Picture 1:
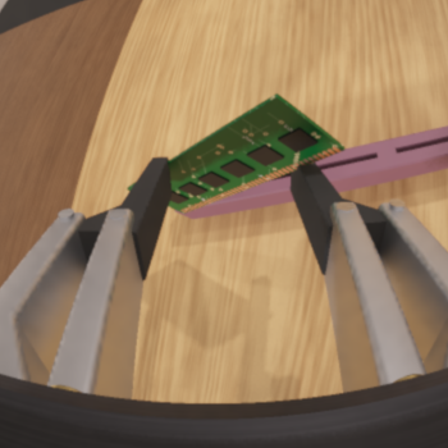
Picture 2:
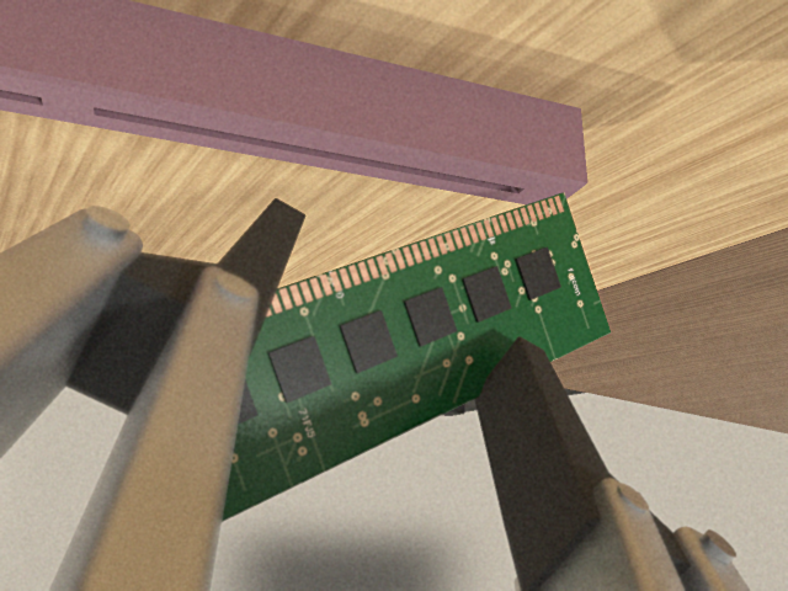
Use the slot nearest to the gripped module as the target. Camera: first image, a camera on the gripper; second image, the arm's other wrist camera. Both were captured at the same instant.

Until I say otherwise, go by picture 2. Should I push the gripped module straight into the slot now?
No. Tilt the gripped module's tail end 21° to the left and 20° nearer to the camera, pivoting on its leading end. Roll it 4° anticlockwise, as seen from its tail end. Move the gripped module 12.0 mm to the left and 8.9 mm further from the camera. Then slide it straight in.
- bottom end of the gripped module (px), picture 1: (247, 187)
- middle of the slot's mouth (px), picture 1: (281, 175)
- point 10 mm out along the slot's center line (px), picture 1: (275, 168)
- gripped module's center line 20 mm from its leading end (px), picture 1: (209, 168)
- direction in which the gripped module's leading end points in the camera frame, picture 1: [0.75, 0.40, 0.53]
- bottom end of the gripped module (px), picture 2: (386, 251)
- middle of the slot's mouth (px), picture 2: (329, 155)
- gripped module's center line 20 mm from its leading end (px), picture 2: (420, 350)
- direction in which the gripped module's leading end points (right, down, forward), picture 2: [-0.33, -0.94, -0.04]
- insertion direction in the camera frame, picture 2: [0.01, -0.95, 0.32]
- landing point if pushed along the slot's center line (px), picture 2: (387, 135)
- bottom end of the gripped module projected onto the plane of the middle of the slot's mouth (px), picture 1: (266, 202)
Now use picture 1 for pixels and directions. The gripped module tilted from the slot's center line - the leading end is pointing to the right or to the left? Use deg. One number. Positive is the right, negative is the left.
26
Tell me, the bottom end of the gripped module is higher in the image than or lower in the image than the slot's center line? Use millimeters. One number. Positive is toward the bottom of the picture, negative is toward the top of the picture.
12.5
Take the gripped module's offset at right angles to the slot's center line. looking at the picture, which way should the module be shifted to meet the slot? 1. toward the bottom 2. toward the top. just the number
2
